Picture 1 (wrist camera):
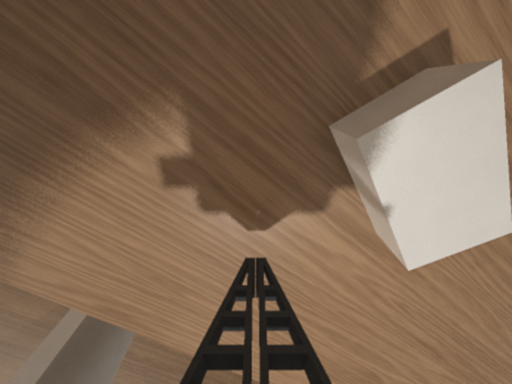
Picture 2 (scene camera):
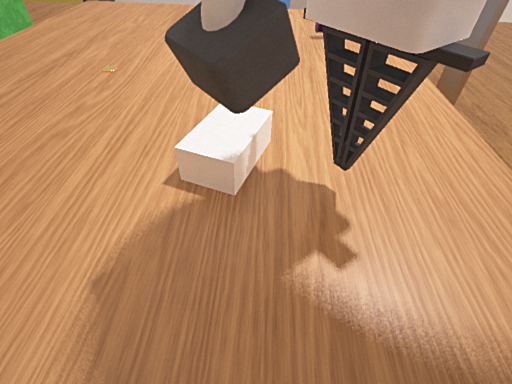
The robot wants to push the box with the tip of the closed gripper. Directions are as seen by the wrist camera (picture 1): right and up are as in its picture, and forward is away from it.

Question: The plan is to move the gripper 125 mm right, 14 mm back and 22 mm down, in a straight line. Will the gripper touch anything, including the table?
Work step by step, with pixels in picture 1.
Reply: Path of the gripper's tip: (255, 260) to (504, 315)
Height above the table: 21 mm to 44 mm
Nothing is in the way.
Answer: No.
